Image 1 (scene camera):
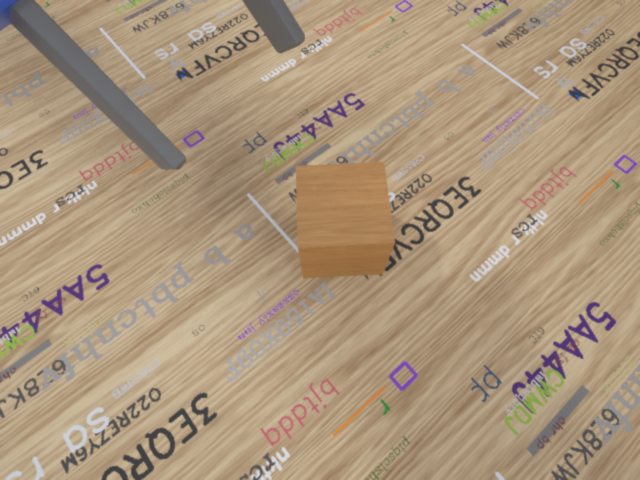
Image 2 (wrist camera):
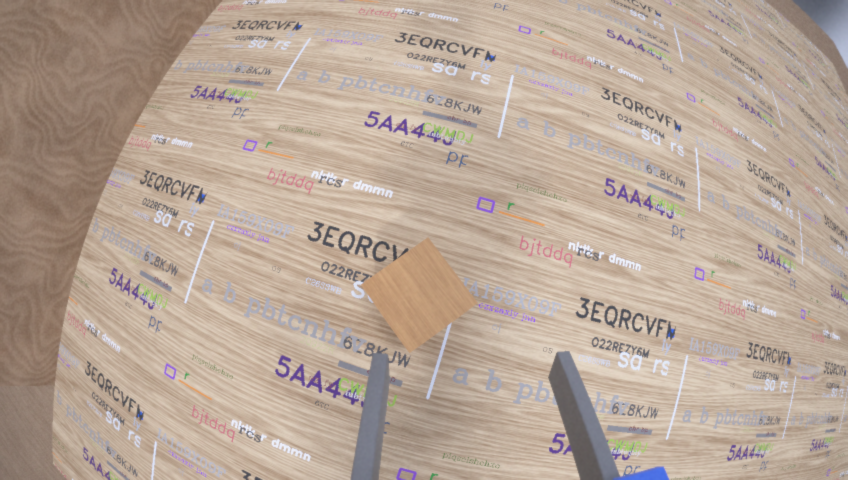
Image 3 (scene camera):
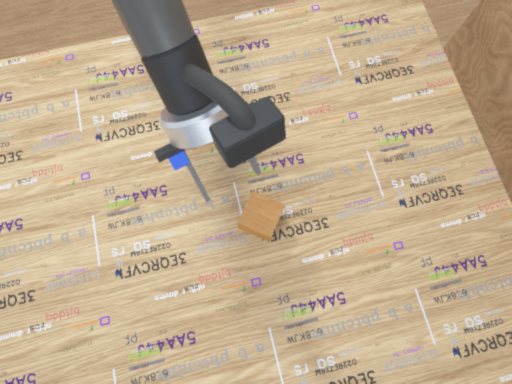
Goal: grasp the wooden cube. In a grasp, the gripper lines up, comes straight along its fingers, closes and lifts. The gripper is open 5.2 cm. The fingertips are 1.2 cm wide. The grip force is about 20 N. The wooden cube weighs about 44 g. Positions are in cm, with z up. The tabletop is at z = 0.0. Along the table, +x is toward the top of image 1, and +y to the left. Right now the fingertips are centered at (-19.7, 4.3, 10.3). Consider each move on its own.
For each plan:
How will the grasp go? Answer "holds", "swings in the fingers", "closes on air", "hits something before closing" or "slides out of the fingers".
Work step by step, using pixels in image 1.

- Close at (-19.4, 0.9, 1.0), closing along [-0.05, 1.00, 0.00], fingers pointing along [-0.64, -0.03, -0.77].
Open fingertips: (292, 226) and (390, 222)
Their height above the table: 1.0 cm
Way in: clear.
The fingers overlap it by 3.3 cm from their tips.
Width at the pads: 4.1 cm
Once gripped, the pads press on it head-on.
Weight: about 44 g
Center of mass: (341, 223)
The pads can hold that.
Answer: holds

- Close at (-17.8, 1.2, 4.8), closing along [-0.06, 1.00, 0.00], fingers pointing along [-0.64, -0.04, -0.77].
Open fingertips: (279, 160) and (393, 153)
Their height above the table: 4.8 cm
Way in: clear.
Between the pads: nothing. They close 0.4 cm short of it.
Answer: closes on air

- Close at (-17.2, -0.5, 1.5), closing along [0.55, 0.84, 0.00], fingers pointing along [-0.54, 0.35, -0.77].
Open fingertips: (325, 161) and (409, 206)
Their height above the table: 1.5 cm
Way in: clear.
The fingers overlap it by 0.6 cm from their tips.
They meet a corner or a slope.
That's too steep for friction to hold.
Answer: slides out of the fingers

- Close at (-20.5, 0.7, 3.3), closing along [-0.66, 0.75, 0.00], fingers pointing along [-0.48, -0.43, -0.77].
Open fingertips: (302, 258) and (385, 190)
Their height above the table: 3.3 cm
Way in: a finger hits the wooden cube at (369, 162).
Answer: hits something before closing

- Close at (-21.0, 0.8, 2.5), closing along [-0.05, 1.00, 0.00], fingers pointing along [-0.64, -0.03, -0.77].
Open fingertips: (290, 245) and (399, 239)
Their height above the table: 2.5 cm
Way in: clear.
The fingers overlap it by 2.7 cm from their tips.
Width at the pads: 4.1 cm
Once gripped, the pads press on it head-on.
Weight: about 44 g
Center of mass: (341, 223)
The pads can hold that.
Answer: holds
